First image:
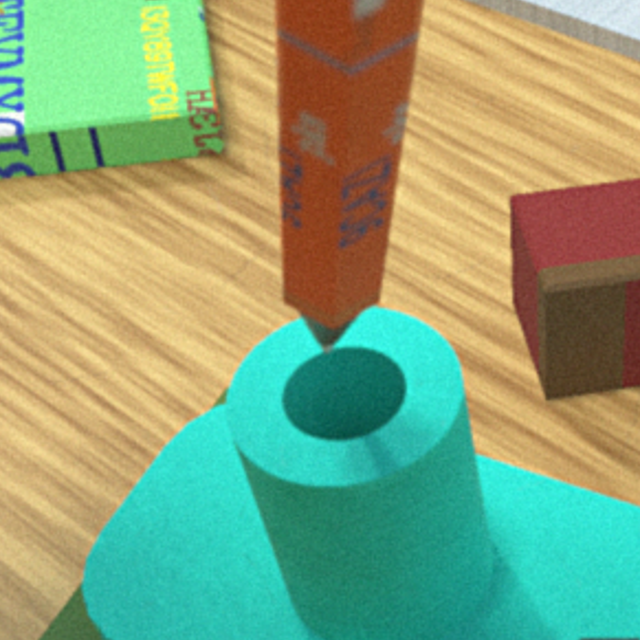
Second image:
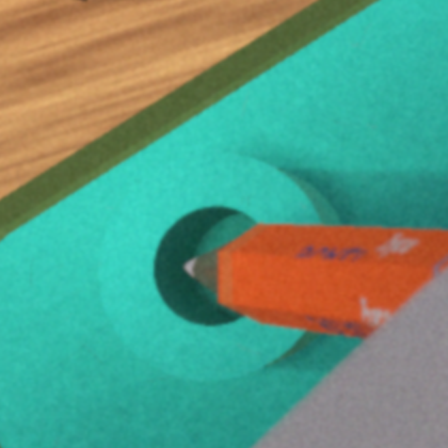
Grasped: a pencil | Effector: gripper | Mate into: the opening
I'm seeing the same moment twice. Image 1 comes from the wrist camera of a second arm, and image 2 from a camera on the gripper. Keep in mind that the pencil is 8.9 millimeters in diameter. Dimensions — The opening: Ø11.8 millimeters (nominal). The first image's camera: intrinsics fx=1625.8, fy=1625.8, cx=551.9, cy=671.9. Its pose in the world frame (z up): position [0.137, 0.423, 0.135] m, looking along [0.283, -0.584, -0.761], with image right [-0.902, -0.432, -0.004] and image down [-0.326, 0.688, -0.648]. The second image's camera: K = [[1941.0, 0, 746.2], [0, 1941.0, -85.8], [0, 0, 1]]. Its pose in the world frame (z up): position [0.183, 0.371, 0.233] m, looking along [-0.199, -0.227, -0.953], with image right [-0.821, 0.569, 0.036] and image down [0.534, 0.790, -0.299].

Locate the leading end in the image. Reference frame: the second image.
[189, 266]

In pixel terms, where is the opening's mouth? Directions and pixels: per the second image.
[214, 265]

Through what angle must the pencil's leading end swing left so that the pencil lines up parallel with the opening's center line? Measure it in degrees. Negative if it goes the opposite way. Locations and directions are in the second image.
-28

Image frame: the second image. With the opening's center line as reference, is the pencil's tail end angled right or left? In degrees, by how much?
Right, 28°

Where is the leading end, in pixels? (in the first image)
[326, 347]

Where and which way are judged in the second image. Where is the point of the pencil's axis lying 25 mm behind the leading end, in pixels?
[289, 275]

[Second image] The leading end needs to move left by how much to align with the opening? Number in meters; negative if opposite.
-0.0017

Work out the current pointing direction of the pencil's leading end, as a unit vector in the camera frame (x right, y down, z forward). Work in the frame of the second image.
[-0.58, 0.11, 0.81]

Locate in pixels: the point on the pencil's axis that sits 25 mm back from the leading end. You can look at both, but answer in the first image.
[332, 244]

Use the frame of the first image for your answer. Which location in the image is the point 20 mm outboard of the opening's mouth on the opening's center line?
[301, 229]

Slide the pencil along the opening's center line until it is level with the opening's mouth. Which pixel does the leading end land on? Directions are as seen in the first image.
[335, 381]

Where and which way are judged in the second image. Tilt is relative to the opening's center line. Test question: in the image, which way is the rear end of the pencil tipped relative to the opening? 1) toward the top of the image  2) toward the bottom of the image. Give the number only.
2

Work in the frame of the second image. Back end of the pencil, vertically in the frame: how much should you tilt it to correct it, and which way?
2°, up

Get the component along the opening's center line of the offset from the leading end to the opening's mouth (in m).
0.0045 m

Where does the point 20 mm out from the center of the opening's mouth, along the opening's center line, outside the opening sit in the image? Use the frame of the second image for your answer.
[181, 265]

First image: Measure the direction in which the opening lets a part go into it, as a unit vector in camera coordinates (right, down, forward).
[0.07, 0.54, 0.84]

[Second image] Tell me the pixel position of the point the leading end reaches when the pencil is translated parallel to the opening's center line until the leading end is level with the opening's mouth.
[196, 266]

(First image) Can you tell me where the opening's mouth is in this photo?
[344, 392]

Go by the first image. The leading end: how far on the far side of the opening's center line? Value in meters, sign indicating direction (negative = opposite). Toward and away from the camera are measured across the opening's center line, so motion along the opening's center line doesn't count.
0.0016

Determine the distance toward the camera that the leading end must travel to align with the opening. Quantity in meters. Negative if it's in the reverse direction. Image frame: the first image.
0.0016
